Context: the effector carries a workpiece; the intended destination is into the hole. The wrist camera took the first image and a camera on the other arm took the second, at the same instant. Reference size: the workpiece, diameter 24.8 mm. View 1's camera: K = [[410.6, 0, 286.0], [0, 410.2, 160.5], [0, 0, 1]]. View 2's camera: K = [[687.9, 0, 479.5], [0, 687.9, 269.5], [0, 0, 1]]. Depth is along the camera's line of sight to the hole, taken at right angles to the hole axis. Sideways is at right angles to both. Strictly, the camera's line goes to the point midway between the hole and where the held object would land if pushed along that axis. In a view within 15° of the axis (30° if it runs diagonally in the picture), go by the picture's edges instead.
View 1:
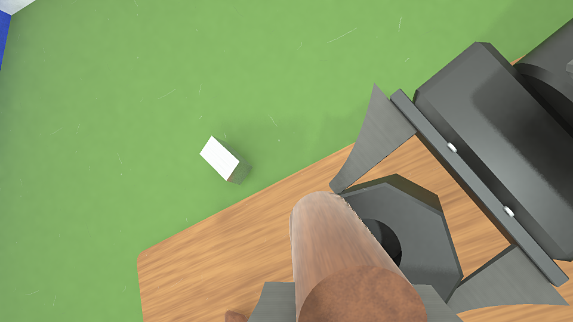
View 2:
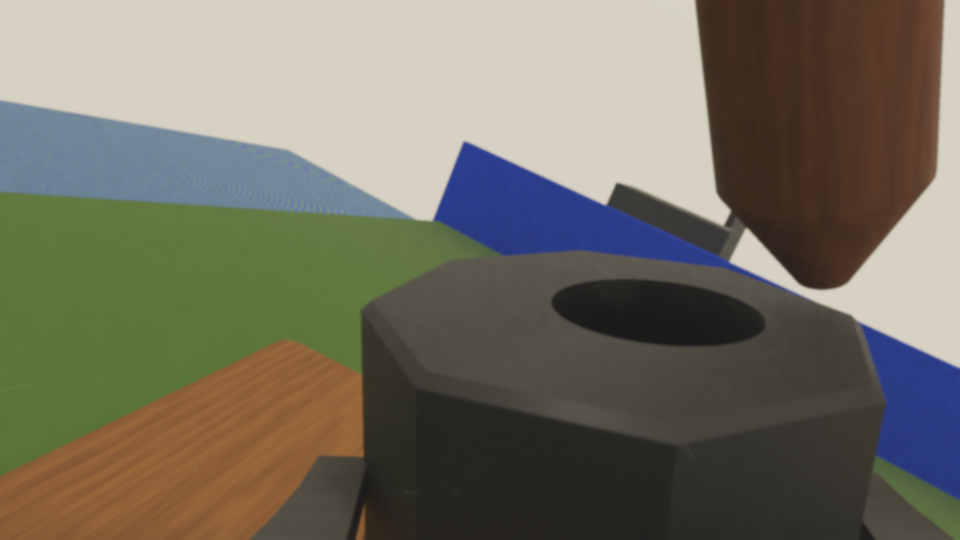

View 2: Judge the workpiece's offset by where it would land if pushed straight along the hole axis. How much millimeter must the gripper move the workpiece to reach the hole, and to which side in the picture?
20.0 mm to the left

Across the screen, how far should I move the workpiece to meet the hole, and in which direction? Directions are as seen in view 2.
20.0 mm to the left

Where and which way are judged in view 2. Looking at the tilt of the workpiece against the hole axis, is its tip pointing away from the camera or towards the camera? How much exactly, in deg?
away, 16.9°

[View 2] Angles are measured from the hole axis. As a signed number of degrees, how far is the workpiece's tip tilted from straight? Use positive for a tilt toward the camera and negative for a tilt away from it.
-16.9°

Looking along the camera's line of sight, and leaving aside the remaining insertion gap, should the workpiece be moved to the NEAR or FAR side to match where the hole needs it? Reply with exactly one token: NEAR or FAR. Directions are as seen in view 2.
NEAR

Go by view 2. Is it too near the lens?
No

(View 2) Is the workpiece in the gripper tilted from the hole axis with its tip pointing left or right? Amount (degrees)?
right, 10.7°

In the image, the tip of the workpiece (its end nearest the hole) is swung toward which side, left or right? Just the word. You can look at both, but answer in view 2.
right

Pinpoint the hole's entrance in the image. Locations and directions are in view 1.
(367, 251)

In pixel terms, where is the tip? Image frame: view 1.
(318, 214)

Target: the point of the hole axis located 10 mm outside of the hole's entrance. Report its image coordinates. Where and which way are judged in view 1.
(364, 257)

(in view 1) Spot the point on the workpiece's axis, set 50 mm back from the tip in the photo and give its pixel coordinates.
(334, 255)

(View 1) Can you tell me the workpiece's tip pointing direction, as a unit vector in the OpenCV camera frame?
[-0.02, -0.11, 0.99]

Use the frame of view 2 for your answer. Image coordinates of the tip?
(822, 276)

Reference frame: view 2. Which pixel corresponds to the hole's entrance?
(654, 307)

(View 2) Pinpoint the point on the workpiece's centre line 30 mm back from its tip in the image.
(814, 55)

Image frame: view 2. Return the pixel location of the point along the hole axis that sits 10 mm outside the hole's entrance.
(662, 231)

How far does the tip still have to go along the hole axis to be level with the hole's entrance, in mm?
3.3 mm

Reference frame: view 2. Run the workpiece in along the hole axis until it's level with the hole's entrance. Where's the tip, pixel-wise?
(818, 300)

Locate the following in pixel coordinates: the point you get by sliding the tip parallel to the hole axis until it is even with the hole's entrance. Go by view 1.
(320, 212)
